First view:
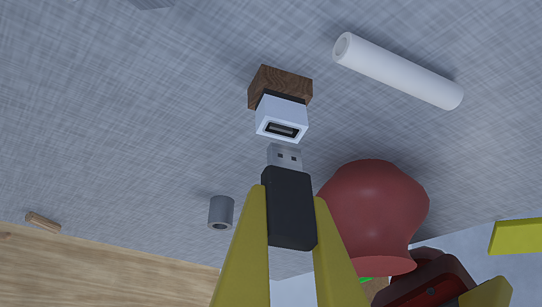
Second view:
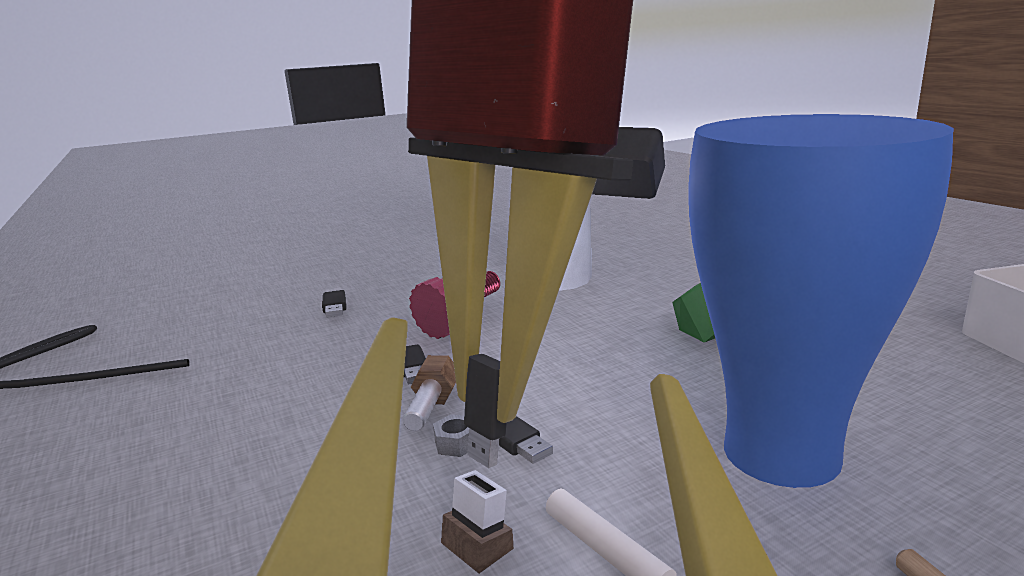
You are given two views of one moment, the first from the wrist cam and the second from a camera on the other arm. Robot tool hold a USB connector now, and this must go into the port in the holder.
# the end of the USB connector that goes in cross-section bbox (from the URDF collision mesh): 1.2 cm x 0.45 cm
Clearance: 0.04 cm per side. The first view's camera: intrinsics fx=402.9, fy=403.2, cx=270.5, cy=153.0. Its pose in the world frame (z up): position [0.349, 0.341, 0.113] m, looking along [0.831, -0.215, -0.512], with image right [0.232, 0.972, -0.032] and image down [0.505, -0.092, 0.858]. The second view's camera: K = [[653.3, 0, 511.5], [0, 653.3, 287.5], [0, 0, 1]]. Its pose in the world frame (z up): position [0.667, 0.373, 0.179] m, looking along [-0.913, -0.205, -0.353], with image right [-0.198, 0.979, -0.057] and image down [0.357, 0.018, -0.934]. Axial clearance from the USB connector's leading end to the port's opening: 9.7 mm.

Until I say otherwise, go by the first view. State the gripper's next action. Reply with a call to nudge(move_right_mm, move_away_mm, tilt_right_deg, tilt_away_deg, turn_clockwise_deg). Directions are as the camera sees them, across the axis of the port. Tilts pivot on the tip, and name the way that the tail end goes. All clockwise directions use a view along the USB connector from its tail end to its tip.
nudge(0.0, 0.0, 0, 0, 0)
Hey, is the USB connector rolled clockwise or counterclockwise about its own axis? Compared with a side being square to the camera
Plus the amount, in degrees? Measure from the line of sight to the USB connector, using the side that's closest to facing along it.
clockwise, 26°
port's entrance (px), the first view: (282,130)
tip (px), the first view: (283,149)
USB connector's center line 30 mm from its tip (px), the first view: (289,219)
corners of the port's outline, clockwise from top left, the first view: (269,121), (299,129), (294,138), (264,130)
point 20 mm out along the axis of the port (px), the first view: (285,171)
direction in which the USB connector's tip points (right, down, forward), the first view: [-0.04, -0.76, 0.65]
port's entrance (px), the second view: (480,483)
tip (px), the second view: (482,460)
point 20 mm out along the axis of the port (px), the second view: (484,434)
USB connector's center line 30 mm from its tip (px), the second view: (487,383)
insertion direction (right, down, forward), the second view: [-0.08, 0.97, 0.23]
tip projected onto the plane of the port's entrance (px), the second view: (480,484)
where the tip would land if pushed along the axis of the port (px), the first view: (282,130)
